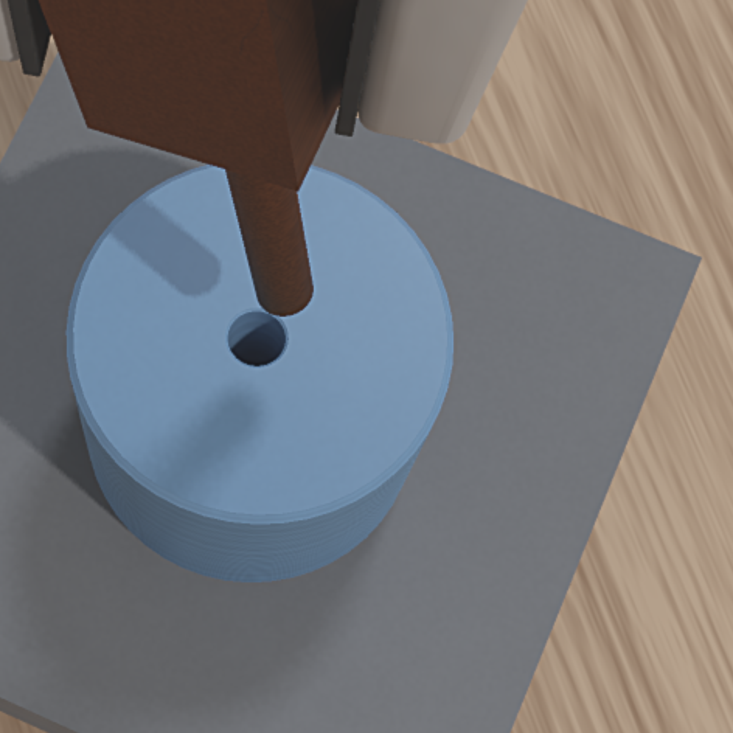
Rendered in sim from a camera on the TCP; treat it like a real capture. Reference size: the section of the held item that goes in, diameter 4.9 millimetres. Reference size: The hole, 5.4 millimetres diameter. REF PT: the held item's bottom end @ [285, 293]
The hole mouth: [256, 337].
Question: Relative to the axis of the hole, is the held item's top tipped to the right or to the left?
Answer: left
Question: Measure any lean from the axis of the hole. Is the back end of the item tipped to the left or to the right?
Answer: left
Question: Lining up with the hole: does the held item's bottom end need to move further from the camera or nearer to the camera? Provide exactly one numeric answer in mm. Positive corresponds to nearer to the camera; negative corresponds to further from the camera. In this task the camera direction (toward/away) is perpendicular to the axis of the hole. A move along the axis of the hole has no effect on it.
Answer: 0
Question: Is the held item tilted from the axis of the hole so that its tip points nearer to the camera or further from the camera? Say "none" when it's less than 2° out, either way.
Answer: nearer
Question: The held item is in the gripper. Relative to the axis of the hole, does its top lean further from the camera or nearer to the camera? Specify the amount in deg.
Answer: 5° further
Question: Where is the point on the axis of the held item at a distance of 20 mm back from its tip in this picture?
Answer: [257, 161]
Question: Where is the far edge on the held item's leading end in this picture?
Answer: [288, 274]
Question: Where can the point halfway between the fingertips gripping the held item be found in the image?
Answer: [198, 55]
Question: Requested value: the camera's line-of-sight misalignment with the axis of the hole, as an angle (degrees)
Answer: 21
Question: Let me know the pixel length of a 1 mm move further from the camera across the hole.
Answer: 10.3
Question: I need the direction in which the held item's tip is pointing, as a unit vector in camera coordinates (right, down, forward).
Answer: [0.15, 0.32, 0.93]
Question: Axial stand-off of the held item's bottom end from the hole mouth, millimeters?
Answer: 12 mm
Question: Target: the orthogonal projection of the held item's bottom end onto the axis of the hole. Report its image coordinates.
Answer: [261, 288]
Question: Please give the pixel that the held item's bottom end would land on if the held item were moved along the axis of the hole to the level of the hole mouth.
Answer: [278, 342]
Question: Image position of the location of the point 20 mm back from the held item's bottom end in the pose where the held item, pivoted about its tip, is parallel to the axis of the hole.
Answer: [300, 186]
